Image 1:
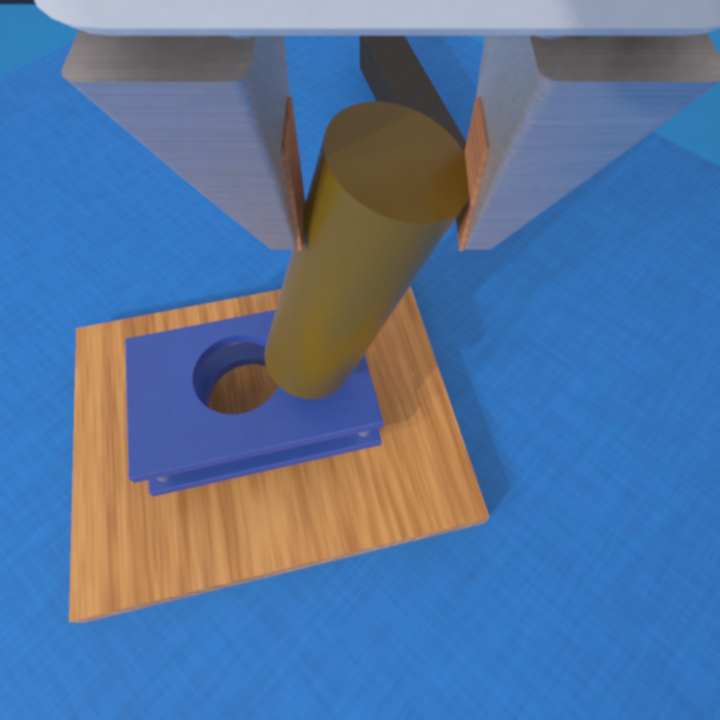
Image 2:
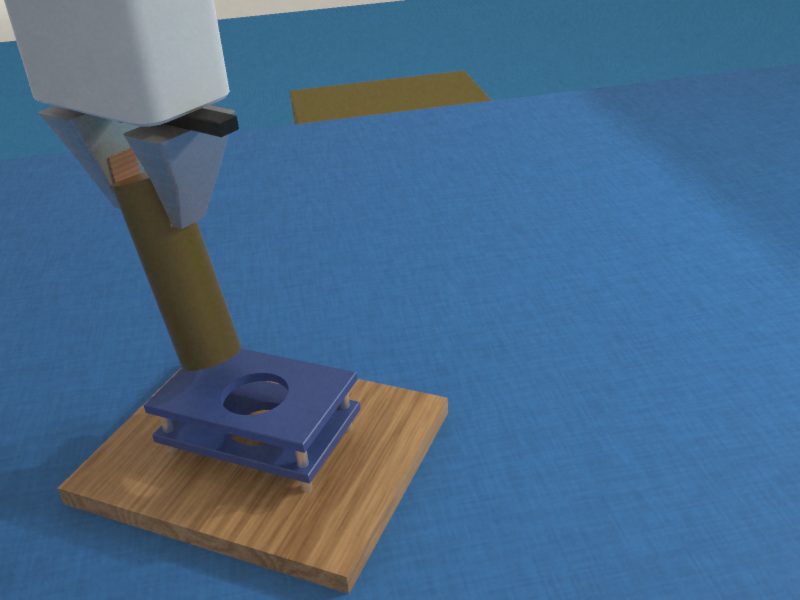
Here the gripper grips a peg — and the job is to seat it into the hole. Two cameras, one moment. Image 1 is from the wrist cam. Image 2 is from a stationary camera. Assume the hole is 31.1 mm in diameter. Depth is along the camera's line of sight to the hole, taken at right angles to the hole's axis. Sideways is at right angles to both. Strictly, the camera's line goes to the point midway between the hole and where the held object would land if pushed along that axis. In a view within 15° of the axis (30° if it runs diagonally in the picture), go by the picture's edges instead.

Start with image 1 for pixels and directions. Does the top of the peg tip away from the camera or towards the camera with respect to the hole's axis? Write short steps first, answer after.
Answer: Tip at [309, 357]
50 mm back along its center line: [347, 274]
If it were straight, that would be at [290, 260]
The difference has a component of 23.7 px towards the camera
At about 3.28 px/mm, that's 23.7 / 3.28 = 7.2 mm
Its top leans asin(7.2 / 50) = 8° that way, so its tip points away from the camera
Final answer: towards

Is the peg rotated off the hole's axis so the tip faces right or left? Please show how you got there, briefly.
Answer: Tip at [309, 357]
50 mm back along its center line: [347, 274]
If it were straight, that would be at [290, 260]
The difference has a component of 49.0 px right
At about 4.01 px/mm, that's 49.0 / 4.01 = 12.2 mm
Its top leans asin(12.2 / 50) = 14° that way, so its tip points left
Final answer: left

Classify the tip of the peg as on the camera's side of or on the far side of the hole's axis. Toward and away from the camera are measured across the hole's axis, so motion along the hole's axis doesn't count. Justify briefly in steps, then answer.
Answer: Image 1: tip at [309, 357], hole at [237, 373]
Image 2: tip at [211, 356], hole at [254, 393]
Let g be the gap along the axis, d the offset away from image 1's camera, and s the offset to the right in image 1
s ≈ 24.5 mm
In image 1 it looks -5.0 mm out along the axis: 0.5 g + 0.86 d - 0.11 s = -5.0
In image 2 it looks 21.2 mm out along the axis: 0.8 g - 0.52 d + 0.31 s = 21.2
Solving: g = 11.1 mm, d = -9.1 mm
Final answer: camera's side

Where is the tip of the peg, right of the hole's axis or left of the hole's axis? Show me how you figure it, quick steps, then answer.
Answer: Tip at [309, 357], hole at [237, 373]
Gap along the axis ≈ 11.3 mm
Pushed straight in, it lands at [311, 373]
Its miss has a component of 71.0 px right
Scale that way ≈ 2.9 px/mm
Offset = 71.0 / 2.9 = 24.5 mm
Final answer: right
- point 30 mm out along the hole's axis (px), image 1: [216, 327]
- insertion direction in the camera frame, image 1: [0.00, 0.47, 0.88]
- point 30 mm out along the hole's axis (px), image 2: [244, 339]
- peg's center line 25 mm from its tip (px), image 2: [193, 307]
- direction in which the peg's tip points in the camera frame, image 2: [0.25, 0.91, 0.33]
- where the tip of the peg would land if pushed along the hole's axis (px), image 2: [215, 375]

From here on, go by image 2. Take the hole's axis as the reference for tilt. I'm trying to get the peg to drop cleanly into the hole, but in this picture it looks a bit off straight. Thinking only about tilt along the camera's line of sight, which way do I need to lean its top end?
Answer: Toward the camera

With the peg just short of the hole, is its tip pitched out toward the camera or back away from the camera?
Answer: Out toward the camera
